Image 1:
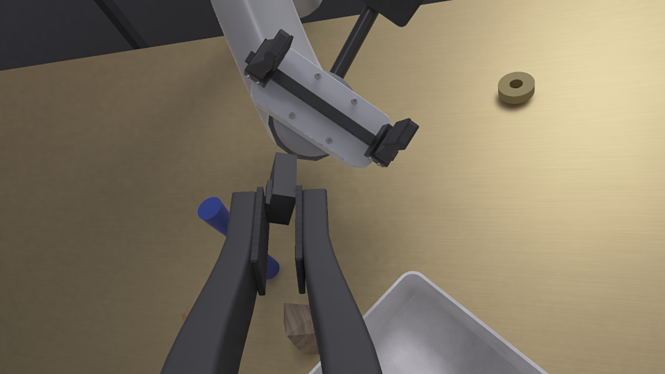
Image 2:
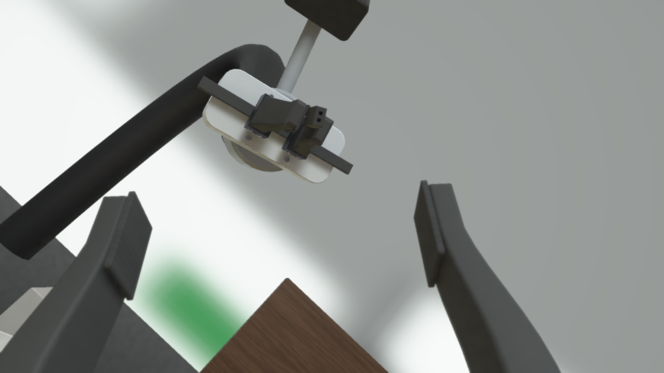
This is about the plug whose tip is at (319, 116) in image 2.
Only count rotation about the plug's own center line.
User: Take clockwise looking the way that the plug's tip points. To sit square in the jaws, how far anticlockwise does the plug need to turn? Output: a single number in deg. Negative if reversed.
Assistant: 16

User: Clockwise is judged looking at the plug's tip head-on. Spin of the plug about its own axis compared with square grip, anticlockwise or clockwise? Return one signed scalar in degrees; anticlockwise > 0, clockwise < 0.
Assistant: 16

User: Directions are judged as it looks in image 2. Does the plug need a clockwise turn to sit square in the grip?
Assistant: Yes

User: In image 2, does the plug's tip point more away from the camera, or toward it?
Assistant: Toward
